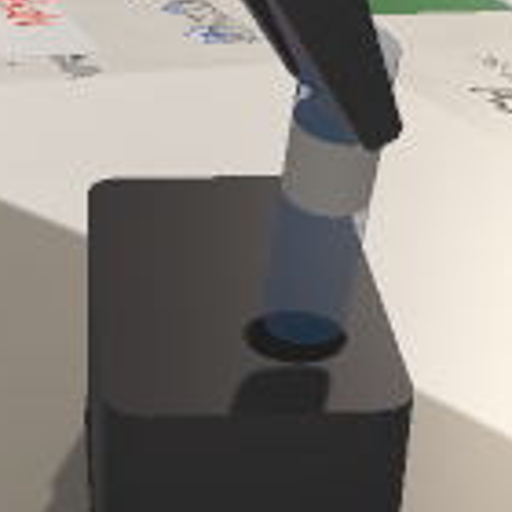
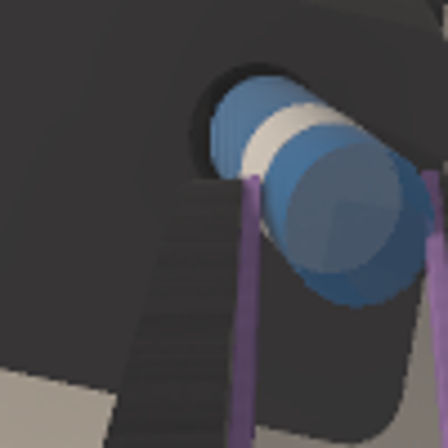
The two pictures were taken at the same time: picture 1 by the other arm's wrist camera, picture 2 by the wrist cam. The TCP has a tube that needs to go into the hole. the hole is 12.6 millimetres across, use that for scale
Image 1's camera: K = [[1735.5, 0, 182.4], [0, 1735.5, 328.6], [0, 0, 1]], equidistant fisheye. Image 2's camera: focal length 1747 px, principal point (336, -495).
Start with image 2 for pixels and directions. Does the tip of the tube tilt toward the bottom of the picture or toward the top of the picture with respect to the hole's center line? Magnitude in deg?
down, 1.2°

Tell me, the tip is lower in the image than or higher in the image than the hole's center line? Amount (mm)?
higher, 0.5 mm

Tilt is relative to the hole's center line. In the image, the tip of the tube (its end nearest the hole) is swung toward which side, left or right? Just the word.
left

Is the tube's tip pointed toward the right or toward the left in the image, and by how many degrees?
Toward the left, 11.6°
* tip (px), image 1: (302, 318)
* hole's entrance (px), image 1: (295, 336)
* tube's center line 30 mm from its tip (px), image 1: (337, 131)
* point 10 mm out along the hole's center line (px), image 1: (299, 269)
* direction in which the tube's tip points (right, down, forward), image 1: [-0.10, 0.76, 0.65]
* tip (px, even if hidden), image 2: (266, 135)
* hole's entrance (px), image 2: (258, 135)
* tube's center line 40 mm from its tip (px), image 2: (352, 217)
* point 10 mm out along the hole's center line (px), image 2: (254, 154)
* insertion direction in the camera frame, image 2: [0.00, 0.17, 0.98]
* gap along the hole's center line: 3.1 mm
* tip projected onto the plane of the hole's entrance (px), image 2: (267, 129)
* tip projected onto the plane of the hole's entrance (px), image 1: (301, 338)

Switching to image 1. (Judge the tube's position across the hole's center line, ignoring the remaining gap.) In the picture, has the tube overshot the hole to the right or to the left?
It has overshot to the right.

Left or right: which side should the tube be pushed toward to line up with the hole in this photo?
left

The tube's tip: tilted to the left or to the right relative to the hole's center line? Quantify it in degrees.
left, 5.3°
